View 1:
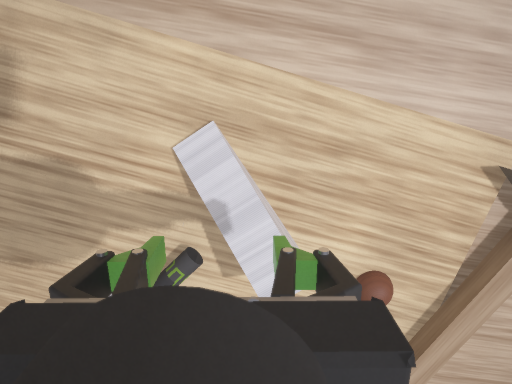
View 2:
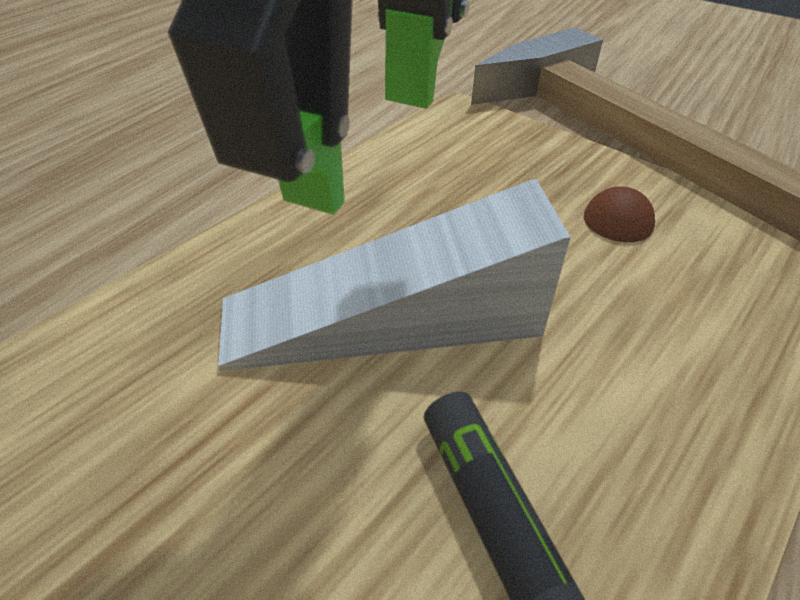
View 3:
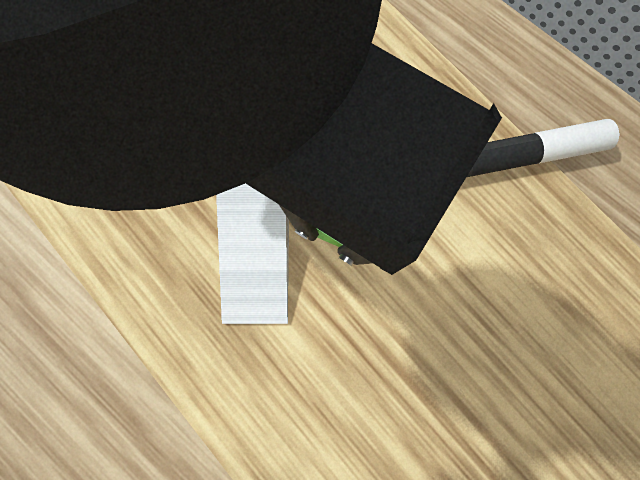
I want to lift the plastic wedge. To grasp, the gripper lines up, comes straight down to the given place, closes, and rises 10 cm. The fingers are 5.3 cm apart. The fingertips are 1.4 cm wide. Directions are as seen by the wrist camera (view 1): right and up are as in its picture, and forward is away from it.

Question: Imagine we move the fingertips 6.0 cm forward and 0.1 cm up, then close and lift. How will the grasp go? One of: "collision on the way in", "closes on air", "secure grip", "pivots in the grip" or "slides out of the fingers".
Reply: collision on the way in

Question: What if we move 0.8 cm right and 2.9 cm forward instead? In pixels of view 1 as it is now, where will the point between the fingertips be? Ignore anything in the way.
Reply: (238, 240)

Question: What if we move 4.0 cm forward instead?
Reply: (226, 237)

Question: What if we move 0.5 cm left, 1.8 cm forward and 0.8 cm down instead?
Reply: (213, 258)

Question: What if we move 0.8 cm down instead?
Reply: (220, 265)
